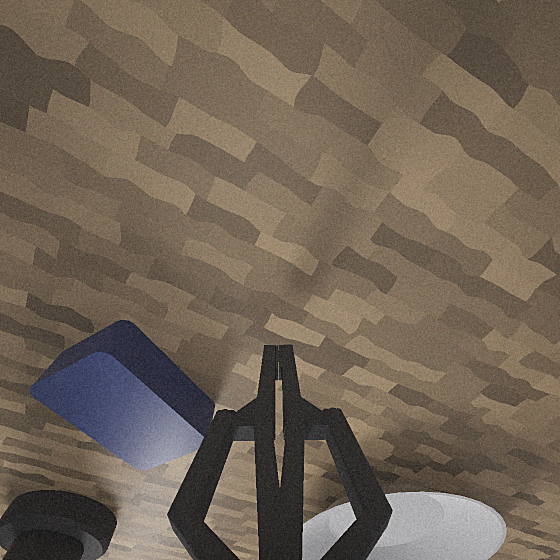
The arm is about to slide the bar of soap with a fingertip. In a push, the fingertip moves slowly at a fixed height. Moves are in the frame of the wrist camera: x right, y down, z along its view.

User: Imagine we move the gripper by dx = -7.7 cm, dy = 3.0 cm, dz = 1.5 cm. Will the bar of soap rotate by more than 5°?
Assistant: No
